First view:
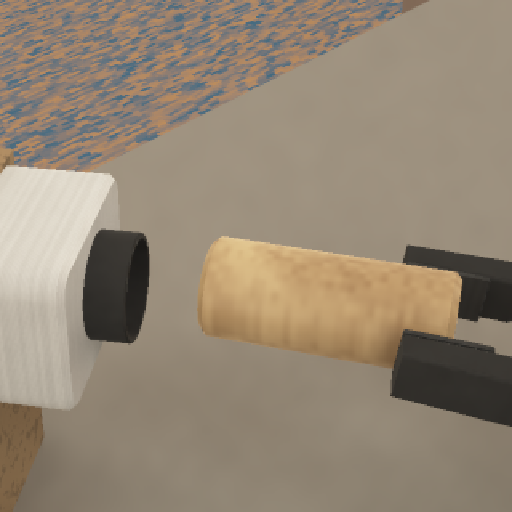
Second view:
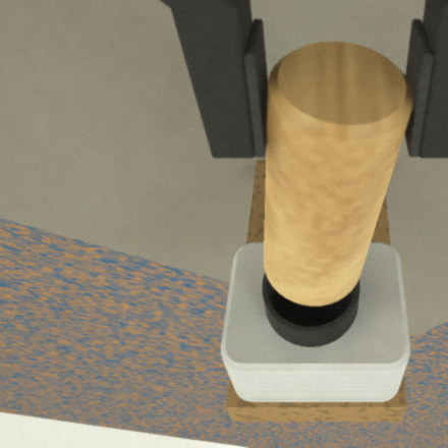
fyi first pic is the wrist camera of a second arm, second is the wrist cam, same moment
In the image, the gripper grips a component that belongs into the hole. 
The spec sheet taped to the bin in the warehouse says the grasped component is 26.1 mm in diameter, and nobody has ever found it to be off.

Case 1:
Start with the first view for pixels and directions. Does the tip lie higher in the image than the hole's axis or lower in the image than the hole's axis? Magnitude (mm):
2.7 mm higher
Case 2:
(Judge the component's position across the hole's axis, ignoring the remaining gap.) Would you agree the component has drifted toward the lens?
Yes
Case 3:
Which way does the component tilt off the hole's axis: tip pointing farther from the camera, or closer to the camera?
Farther
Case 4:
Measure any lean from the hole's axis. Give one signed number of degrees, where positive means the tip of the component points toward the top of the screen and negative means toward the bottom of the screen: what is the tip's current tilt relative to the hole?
4
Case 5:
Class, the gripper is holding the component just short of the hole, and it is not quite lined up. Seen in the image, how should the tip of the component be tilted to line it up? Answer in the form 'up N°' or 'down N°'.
down 4°
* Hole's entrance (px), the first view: (137,288)
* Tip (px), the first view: (209,285)
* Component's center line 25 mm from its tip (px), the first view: (303,300)
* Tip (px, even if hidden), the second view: (312,262)
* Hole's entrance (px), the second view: (311,283)
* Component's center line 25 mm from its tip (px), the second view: (321,207)
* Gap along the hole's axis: 19.4 mm
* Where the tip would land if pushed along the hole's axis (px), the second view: (313,295)
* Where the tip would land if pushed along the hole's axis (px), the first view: (136,277)
